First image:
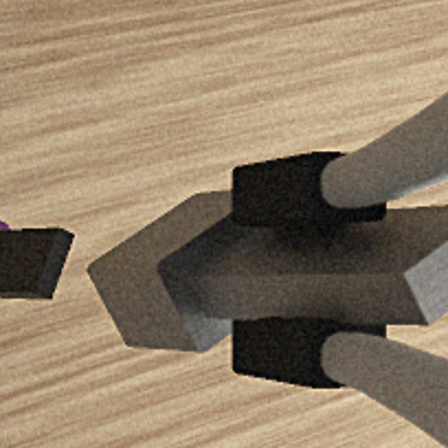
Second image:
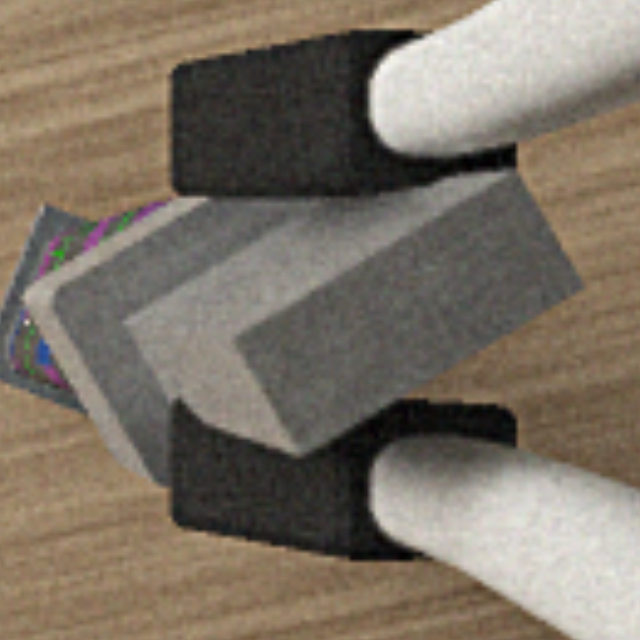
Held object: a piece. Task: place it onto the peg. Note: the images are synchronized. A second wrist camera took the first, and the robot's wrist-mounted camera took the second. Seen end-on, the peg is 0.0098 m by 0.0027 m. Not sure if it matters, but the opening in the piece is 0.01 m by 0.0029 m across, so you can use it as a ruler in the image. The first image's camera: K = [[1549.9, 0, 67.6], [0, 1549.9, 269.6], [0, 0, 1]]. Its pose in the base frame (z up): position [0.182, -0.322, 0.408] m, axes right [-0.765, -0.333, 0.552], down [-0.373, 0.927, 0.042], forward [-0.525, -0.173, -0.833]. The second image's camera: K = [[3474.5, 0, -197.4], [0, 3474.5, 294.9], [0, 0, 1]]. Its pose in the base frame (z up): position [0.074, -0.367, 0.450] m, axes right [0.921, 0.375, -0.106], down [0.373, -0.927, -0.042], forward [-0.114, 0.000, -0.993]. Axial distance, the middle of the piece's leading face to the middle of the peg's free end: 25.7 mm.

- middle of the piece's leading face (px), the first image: (163, 269)
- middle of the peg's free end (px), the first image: (55, 263)
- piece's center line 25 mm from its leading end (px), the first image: (278, 266)
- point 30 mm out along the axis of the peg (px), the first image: (170, 263)
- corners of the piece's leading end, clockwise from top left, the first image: (83, 267), (198, 190), (239, 271), (127, 350)
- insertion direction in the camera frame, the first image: [-0.47, 0.00, 0.88]
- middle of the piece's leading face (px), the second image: (214, 297)
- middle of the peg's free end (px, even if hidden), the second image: (195, 309)
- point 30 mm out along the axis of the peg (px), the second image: (253, 309)
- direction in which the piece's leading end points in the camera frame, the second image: [-0.02, -0.01, 1.00]
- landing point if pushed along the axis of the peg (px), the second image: (170, 298)
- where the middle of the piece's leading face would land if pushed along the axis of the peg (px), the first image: (65, 268)
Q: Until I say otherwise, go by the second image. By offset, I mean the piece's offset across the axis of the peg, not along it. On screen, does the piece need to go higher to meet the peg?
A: No
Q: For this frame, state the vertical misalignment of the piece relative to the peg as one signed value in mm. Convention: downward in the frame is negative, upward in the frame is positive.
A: +0.7 mm
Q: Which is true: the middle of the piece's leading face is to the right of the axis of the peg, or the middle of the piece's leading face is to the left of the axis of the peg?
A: left
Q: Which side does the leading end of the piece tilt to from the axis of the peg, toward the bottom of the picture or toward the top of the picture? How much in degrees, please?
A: 1° up
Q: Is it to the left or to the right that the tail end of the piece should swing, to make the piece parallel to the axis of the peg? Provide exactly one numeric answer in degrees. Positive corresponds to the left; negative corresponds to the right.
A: +2
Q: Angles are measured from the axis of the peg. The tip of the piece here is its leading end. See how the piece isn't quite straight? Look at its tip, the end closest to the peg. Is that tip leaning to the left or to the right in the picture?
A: Left
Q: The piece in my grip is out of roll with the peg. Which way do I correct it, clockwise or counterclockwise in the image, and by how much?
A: Counterclockwise, by 37°.
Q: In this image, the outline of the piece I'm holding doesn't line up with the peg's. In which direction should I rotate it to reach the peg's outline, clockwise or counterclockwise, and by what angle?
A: Counterclockwise, 37°.
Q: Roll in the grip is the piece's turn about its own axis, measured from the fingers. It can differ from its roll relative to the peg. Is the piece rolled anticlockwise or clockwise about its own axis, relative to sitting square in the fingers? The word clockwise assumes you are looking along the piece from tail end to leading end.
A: anticlockwise
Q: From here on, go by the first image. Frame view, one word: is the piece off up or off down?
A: down
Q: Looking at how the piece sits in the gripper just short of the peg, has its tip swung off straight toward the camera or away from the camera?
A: Its tip has swung 2° away from the camera.
